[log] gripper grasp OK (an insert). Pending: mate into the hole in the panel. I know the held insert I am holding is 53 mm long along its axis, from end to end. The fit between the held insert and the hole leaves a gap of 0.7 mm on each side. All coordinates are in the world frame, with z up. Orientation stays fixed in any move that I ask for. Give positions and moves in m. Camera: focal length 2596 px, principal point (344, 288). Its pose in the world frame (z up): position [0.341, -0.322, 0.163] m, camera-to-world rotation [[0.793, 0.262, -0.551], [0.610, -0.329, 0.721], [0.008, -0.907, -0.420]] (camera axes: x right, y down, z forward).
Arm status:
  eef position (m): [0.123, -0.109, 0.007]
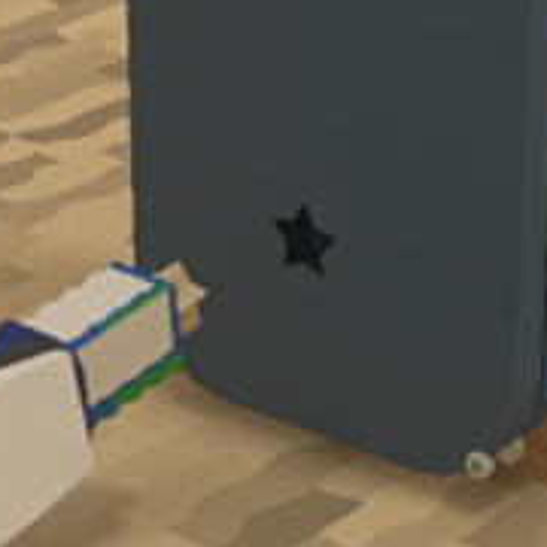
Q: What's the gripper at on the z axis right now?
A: 0.007 m
